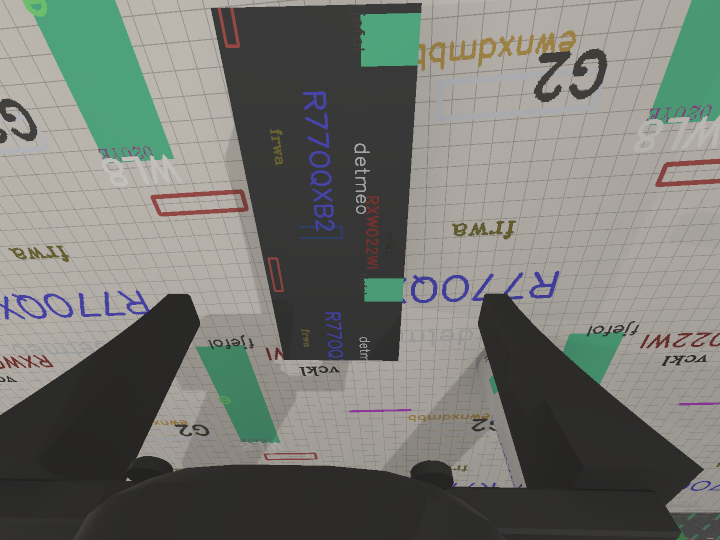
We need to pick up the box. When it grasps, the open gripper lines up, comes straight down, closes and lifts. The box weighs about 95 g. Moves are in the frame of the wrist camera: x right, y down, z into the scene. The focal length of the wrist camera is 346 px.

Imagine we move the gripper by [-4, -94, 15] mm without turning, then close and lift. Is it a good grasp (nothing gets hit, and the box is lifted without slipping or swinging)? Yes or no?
Yes

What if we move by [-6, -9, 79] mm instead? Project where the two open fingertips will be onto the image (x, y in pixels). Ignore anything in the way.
[257, 272] and [413, 272]

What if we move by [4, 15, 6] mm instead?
[216, 355] and [486, 357]

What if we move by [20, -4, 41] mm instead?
[292, 287] and [494, 287]

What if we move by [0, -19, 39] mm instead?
[242, 250] and [445, 249]
